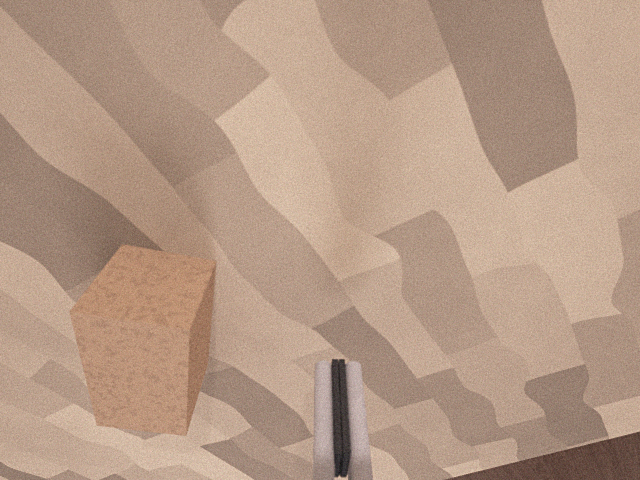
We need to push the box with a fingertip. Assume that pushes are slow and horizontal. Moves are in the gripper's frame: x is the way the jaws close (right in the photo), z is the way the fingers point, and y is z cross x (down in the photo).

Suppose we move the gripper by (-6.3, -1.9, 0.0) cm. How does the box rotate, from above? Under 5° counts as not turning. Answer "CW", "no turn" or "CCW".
CCW

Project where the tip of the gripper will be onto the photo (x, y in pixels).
(159, 334)

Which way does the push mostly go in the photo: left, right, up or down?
left

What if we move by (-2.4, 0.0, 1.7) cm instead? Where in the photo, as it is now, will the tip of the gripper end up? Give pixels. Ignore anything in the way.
(278, 335)

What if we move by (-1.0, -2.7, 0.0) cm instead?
(310, 321)

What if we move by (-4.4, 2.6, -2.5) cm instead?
(215, 471)

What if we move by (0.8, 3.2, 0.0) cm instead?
(350, 417)
